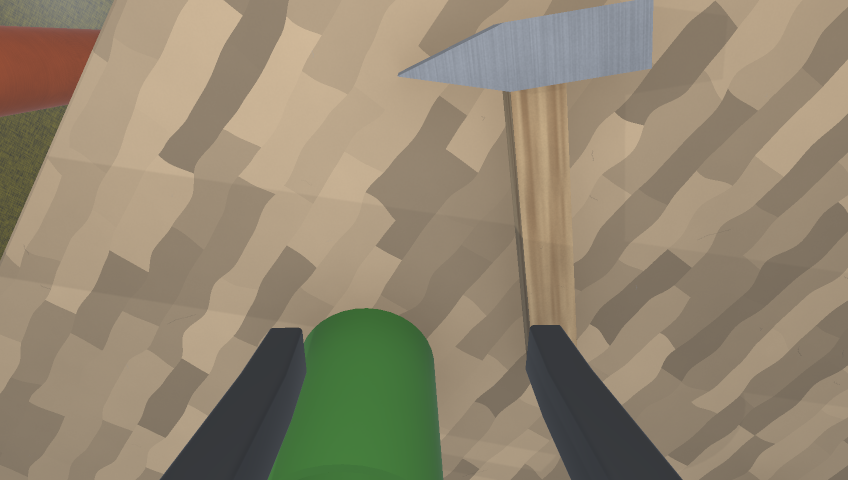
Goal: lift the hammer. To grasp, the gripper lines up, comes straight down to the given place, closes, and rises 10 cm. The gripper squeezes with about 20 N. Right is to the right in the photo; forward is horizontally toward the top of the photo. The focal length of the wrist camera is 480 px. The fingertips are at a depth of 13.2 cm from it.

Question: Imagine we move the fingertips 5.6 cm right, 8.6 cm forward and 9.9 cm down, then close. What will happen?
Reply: A finger hits the hammer on the way in.

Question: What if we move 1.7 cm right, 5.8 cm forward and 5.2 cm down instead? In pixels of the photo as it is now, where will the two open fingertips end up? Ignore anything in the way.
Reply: (372, 108) and (556, 108)

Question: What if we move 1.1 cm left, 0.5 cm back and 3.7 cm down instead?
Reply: (296, 300) and (472, 298)

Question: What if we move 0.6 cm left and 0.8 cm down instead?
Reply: (289, 335) and (500, 333)

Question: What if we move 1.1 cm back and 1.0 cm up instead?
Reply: (300, 409) and (532, 406)

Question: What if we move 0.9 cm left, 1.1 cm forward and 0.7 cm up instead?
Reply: (259, 332) and (503, 330)

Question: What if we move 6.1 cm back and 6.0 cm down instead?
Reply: (345, 385) and (484, 383)
